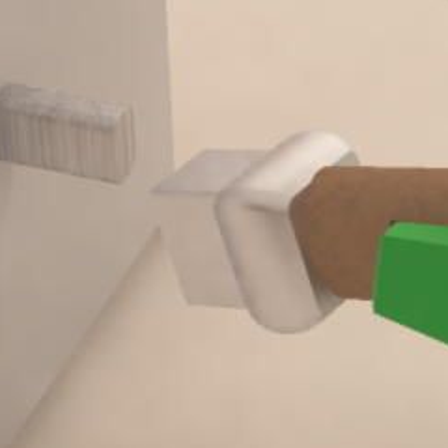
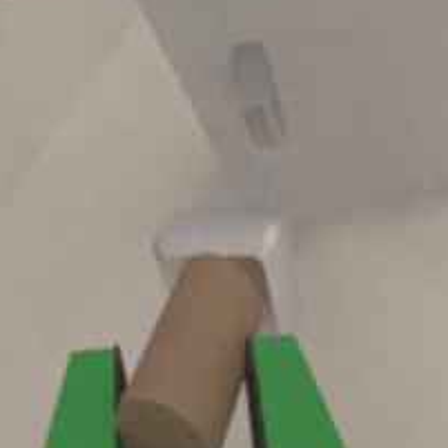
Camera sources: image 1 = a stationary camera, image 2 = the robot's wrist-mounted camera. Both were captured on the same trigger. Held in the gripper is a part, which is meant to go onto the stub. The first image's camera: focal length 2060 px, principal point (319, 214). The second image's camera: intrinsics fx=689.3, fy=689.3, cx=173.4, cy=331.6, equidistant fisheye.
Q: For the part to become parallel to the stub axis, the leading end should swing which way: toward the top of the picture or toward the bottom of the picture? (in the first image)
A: Up
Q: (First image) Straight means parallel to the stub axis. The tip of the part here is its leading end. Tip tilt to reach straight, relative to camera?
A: 24° toward the camera.
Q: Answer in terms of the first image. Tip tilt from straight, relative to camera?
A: 24° away from the camera.
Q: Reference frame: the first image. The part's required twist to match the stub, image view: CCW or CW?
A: CCW
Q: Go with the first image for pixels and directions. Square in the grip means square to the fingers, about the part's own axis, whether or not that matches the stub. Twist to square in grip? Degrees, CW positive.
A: +12°
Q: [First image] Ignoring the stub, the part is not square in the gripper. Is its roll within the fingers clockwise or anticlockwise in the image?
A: Anticlockwise
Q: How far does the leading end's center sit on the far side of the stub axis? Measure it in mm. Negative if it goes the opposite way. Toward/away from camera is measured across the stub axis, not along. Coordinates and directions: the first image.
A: -0.2
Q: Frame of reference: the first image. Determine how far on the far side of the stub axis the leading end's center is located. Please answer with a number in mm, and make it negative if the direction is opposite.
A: -0.2
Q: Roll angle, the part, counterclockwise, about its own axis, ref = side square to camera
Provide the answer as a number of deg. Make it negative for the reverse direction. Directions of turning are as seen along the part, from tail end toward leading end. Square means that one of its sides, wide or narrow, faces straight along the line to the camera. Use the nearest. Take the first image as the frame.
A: 30
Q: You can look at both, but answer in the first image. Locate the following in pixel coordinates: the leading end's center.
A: (196, 226)
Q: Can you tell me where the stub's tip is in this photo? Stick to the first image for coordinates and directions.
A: (125, 145)
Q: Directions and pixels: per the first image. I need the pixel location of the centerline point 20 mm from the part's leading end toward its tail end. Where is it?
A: (299, 231)
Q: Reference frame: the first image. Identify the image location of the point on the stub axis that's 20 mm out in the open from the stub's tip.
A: (248, 169)
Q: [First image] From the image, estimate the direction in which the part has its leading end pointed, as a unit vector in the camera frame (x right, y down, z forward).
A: [-0.78, -0.03, 0.62]
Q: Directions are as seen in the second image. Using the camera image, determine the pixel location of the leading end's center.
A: (255, 210)
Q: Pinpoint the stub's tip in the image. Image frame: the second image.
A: (265, 126)
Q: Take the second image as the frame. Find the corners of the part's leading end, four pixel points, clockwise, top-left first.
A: (206, 169), (283, 164), (300, 250), (229, 252)
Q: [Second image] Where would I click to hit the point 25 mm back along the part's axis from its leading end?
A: (223, 294)
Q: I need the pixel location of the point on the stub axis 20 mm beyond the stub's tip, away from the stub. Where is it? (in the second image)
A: (281, 202)
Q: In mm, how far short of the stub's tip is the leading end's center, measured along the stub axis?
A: 13.8 mm
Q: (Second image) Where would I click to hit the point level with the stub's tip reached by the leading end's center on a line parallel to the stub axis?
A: (246, 159)
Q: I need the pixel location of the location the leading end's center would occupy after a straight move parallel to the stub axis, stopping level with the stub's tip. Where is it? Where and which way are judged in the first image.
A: (111, 209)
